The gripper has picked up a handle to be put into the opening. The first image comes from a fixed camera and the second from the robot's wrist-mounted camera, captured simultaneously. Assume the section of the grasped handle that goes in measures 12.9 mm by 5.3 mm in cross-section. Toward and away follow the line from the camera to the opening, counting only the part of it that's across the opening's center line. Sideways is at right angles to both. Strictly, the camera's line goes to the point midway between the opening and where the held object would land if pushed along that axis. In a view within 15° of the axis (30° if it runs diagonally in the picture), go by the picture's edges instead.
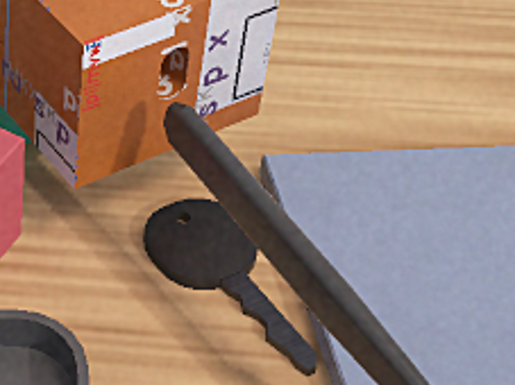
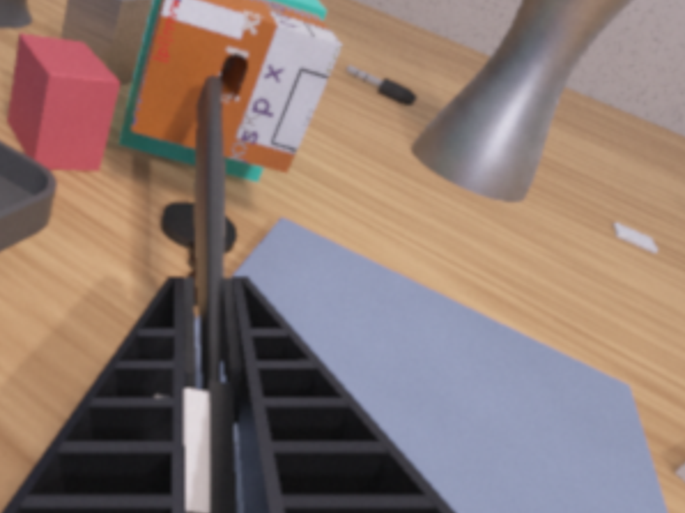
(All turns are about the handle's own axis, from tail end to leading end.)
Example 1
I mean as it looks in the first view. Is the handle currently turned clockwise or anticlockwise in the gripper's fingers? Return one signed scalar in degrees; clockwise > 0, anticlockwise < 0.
16
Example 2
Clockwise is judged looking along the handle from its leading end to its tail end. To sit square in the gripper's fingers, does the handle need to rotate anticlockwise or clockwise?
clockwise
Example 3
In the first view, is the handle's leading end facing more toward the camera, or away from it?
away
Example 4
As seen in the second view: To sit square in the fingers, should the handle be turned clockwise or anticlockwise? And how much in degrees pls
anticlockwise, 16°
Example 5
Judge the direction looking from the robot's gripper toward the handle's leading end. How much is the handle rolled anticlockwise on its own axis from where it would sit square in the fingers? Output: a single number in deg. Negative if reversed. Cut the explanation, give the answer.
-16
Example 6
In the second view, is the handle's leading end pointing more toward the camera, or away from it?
away
